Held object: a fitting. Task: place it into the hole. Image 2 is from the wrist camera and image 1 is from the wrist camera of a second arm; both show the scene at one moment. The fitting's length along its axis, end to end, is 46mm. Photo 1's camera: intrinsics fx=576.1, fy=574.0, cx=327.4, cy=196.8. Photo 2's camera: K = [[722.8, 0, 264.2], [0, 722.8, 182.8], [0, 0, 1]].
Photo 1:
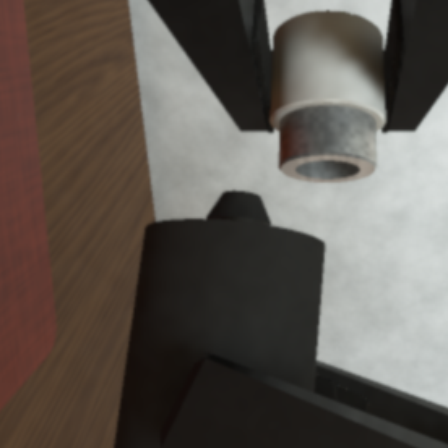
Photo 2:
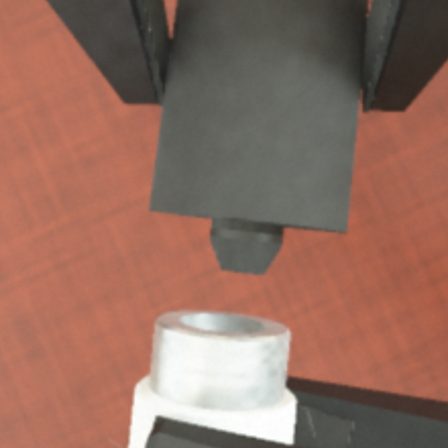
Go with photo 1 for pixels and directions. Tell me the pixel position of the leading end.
(241, 195)
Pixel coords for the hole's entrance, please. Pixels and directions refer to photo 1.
(327, 170)
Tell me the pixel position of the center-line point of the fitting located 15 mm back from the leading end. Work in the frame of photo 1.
(231, 289)
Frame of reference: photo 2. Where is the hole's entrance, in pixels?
(223, 322)
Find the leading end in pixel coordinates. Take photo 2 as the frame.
(242, 272)
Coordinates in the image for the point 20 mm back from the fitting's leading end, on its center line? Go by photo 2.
(258, 131)
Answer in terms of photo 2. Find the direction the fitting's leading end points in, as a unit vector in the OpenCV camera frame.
[-0.11, 0.99, -0.08]
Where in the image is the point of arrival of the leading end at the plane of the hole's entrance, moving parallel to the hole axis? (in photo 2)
(238, 305)
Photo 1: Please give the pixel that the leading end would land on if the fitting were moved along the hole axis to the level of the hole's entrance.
(242, 167)
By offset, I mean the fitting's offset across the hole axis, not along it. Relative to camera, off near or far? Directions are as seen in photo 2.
Far
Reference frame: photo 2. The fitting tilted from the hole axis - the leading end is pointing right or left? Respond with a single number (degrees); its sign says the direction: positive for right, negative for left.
-1
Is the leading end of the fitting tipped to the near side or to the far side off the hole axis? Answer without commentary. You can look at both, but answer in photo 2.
near side
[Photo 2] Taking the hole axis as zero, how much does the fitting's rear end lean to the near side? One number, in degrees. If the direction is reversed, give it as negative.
-4
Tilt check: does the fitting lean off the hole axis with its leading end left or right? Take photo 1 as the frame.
right
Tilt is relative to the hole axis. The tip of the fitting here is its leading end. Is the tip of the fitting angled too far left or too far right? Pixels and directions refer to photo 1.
Too far right
